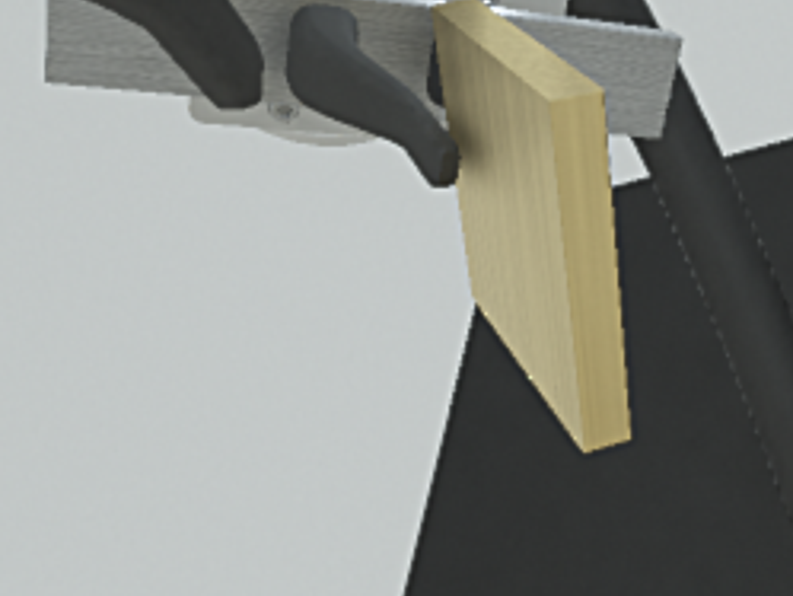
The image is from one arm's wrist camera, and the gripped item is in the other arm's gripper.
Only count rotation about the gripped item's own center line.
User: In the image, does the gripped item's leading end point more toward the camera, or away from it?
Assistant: toward
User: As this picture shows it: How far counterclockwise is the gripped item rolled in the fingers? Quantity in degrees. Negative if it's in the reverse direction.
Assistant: 16
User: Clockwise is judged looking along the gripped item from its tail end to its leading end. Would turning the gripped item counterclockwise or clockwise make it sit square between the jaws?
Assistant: counterclockwise
